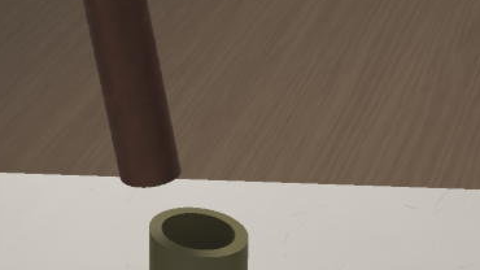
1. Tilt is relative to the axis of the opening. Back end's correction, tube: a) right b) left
a
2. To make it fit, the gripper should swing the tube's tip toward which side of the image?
Left
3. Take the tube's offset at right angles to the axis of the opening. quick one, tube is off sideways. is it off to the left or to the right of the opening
to the left
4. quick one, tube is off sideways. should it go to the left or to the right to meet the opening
to the right
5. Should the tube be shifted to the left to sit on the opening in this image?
No
